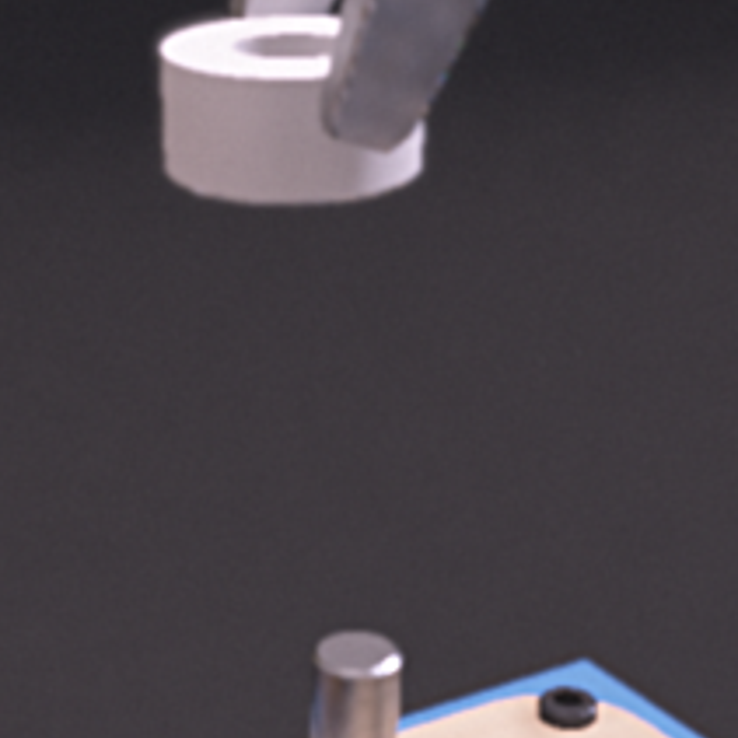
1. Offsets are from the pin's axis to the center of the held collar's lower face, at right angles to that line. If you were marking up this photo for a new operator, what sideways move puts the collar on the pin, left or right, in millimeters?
Right, 4.8 mm
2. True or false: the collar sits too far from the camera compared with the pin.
False
